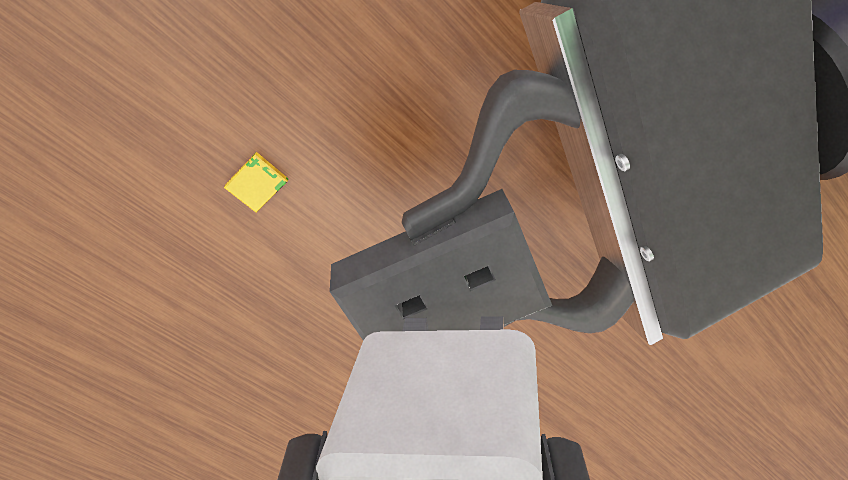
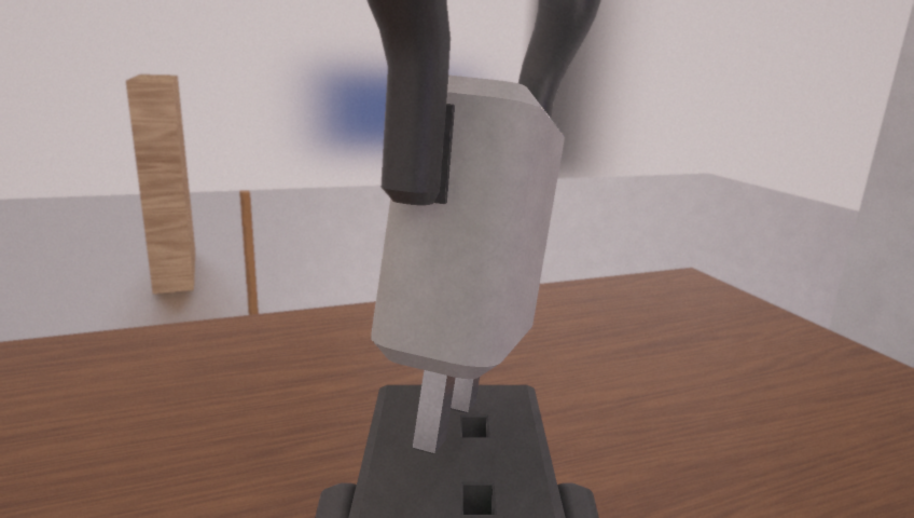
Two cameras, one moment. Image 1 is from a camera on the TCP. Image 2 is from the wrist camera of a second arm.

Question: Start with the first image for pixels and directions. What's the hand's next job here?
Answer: Swing the held part's tail end 13° right and 6° away from the camera, pivoting on its leading end. Twist it 17° counterclockwise, as seen from its tail end. Shift the held part 0.7 mm left and 5.5 mm toward the camera. Then guide it straight in.
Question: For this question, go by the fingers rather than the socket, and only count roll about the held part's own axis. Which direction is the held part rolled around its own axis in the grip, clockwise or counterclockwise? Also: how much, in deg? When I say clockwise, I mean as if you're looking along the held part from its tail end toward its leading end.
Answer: counterclockwise, 7°
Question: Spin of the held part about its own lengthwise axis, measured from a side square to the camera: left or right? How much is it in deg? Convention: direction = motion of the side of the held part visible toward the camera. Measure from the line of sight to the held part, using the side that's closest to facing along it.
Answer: left, 13°
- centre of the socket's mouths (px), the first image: (445,293)
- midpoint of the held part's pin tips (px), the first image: (454,321)
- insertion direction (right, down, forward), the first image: [-0.11, -0.52, 0.85]
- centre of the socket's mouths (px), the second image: (476,458)
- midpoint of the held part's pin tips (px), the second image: (447,425)
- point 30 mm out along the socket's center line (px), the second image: (477,315)
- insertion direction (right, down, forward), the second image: [0.00, 0.95, 0.31]
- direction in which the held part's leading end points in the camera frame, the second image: [-0.15, 0.98, 0.11]
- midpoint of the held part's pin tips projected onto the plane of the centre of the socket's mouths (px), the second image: (447,457)
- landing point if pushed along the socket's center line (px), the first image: (450,306)
